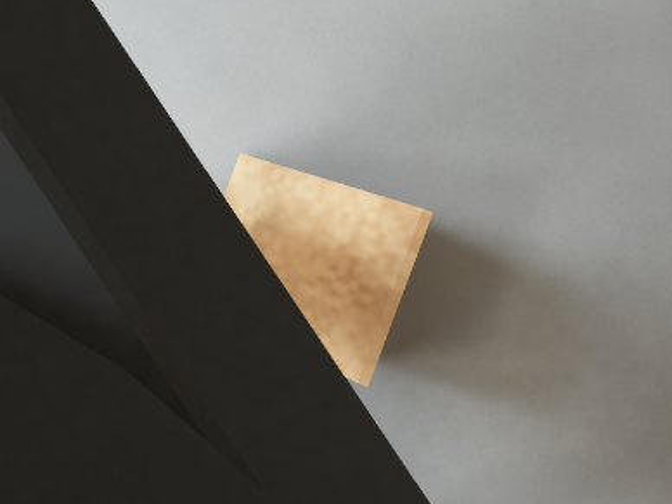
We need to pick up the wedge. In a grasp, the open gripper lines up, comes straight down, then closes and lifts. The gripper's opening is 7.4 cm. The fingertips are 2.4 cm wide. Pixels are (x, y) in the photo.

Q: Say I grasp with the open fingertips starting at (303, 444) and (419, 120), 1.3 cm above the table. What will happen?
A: It's held firmly, and lifts cleanly.
